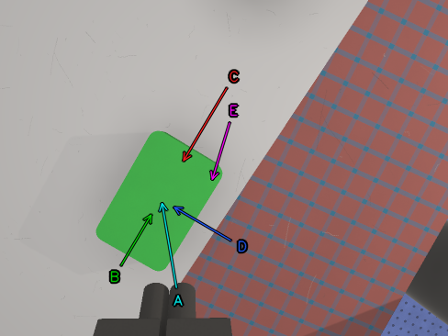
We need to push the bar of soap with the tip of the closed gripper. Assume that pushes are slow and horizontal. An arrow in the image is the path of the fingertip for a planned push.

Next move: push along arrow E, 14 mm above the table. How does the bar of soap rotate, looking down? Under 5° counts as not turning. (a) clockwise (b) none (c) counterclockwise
a
